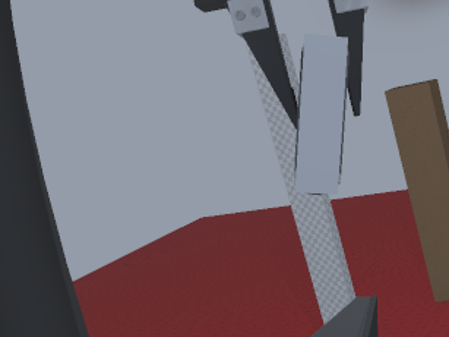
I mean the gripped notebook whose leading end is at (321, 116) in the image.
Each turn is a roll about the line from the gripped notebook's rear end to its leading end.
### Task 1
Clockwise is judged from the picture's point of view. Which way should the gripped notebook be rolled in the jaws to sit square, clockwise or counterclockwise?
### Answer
Counterclockwise
